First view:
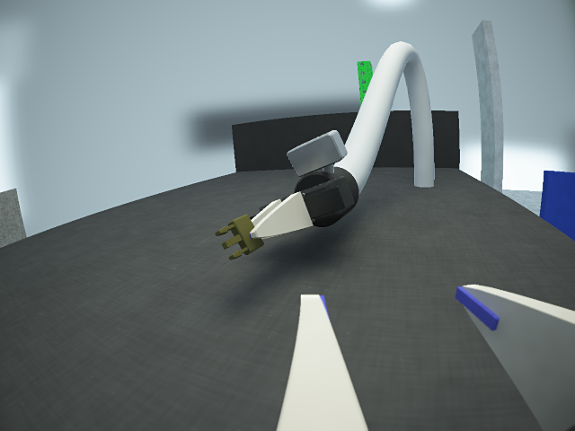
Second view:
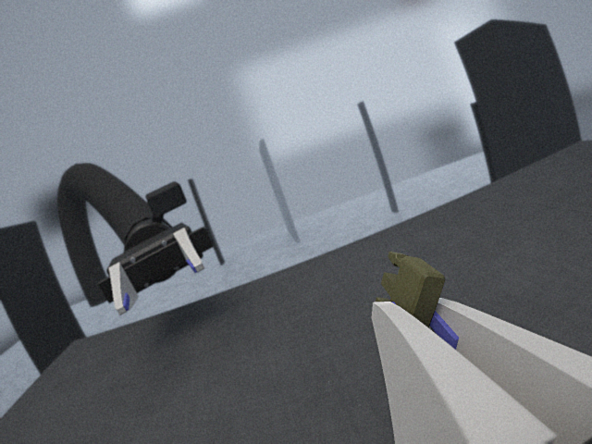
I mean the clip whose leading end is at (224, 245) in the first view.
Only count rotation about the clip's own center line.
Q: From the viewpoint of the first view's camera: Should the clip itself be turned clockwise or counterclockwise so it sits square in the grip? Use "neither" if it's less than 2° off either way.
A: clockwise
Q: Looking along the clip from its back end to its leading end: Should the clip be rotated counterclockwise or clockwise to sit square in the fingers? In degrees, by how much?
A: 11° counterclockwise
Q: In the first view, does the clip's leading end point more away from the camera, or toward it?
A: toward
